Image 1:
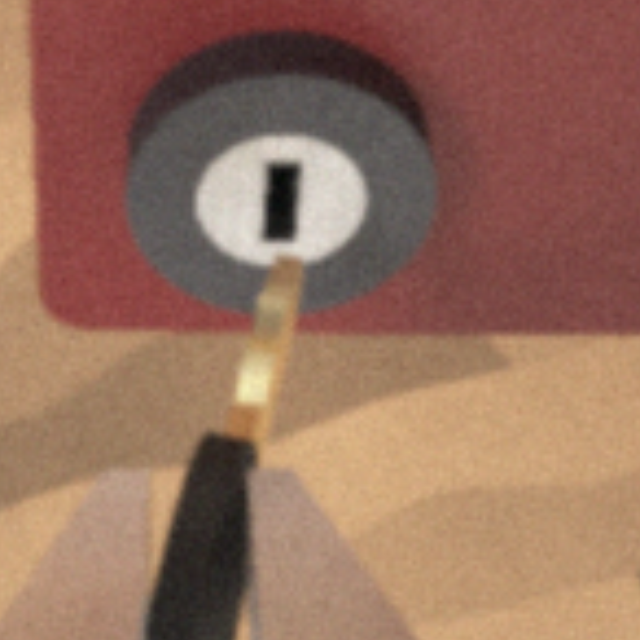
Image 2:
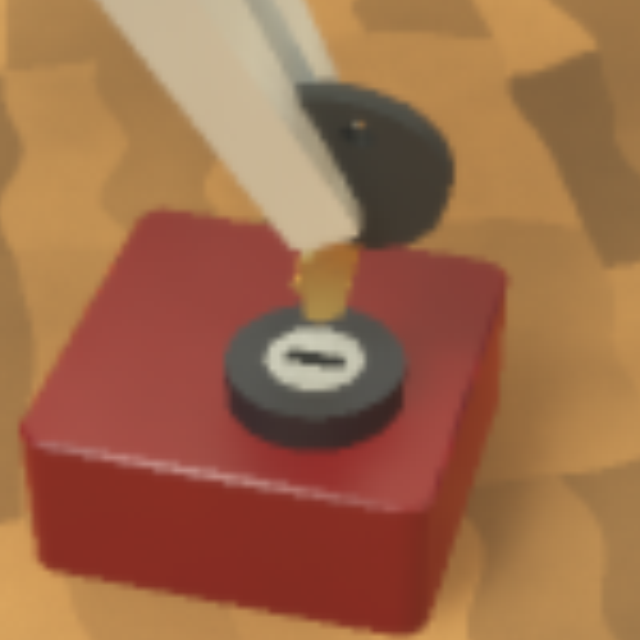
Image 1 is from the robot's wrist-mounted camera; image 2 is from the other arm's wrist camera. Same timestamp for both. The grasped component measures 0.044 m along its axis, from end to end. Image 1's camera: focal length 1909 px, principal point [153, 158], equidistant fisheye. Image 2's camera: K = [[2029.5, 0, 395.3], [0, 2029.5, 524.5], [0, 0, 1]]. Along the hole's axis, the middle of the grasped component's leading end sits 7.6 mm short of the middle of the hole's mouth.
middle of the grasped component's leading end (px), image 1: [289, 263]
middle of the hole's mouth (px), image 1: [281, 202]
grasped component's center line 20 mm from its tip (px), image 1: [233, 484]
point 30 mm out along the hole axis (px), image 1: [297, 482]
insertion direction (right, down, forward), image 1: [0.01, -0.63, 0.78]
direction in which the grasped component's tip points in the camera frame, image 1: [0.24, -0.76, 0.60]
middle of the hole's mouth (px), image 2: [315, 359]
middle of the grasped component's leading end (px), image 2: [313, 314]
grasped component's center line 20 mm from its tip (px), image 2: [336, 223]
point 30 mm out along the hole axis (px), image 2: [314, 179]
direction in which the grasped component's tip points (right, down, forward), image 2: [-0.18, 0.50, 0.85]
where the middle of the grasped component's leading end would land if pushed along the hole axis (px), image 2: [313, 357]
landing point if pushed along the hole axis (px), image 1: [285, 199]

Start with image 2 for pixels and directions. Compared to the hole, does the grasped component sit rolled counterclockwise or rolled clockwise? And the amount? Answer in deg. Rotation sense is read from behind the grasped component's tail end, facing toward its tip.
2° counterclockwise

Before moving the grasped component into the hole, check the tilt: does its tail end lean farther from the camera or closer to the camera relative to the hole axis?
closer

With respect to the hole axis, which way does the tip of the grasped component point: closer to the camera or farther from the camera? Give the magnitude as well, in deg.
16° farther

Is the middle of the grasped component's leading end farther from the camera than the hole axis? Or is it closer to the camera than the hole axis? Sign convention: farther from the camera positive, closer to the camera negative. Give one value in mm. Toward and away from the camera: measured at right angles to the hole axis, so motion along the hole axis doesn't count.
+0.4

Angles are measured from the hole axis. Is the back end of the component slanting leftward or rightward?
It slants rightward.

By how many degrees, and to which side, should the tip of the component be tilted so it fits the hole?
9° to the right

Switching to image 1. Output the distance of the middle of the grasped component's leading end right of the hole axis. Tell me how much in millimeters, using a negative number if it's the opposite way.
+0.3

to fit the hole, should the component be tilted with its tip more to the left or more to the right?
left

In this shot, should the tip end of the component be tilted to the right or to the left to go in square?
It should be tilted to the left.
